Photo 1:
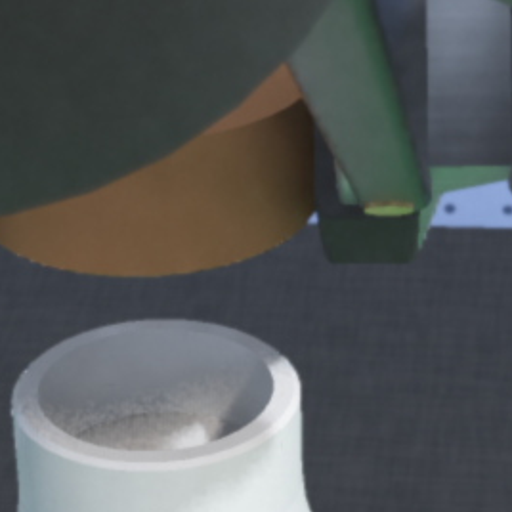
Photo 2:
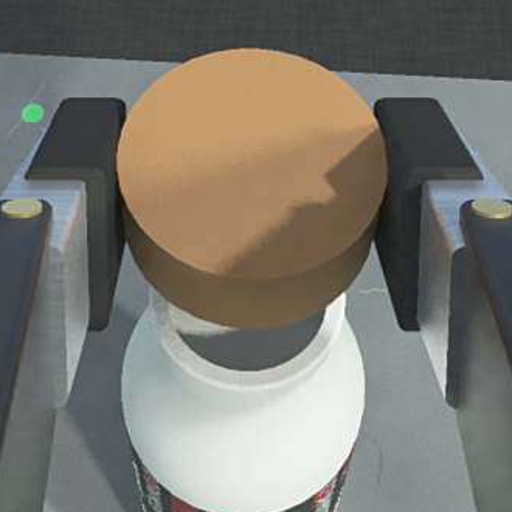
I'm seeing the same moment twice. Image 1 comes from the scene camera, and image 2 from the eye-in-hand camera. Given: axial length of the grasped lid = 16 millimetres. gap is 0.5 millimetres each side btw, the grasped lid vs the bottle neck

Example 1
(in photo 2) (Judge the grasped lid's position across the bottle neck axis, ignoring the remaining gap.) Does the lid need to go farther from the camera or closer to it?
Closer to the camera, by 2 mm.
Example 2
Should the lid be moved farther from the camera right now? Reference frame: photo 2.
No
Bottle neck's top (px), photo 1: (155, 387)
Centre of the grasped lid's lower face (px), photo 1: (146, 196)
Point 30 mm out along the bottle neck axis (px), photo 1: (142, 152)
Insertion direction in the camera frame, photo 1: [0.06, 0.88, 0.47]
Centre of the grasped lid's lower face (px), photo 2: (249, 209)
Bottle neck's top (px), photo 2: (246, 291)
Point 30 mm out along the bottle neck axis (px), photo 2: (250, 202)
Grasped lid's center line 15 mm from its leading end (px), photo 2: (252, 156)
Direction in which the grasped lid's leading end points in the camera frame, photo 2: [-0.02, 0.66, 0.75]
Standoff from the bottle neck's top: 23 mm
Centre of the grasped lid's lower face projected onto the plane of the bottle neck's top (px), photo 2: (246, 278)
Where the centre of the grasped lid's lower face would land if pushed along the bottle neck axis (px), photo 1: (156, 376)
